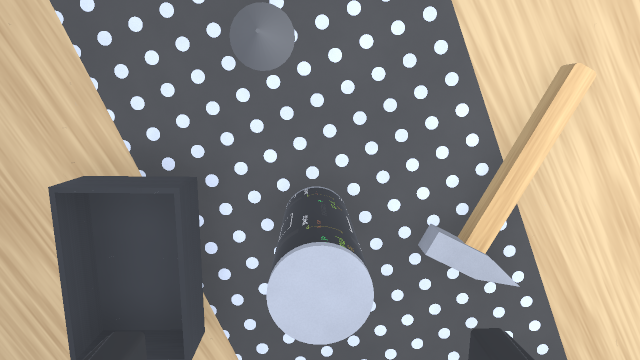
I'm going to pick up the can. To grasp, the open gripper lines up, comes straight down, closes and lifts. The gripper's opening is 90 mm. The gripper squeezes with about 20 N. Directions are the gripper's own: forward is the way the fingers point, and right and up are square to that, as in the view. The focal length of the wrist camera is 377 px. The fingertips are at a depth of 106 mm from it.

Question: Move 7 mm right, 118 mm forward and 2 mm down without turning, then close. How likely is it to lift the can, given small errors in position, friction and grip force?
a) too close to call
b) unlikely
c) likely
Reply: a

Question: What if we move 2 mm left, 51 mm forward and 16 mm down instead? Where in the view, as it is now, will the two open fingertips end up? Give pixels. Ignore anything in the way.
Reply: (196, 311) and (410, 309)

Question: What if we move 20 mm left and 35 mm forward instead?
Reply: (133, 294) and (376, 293)
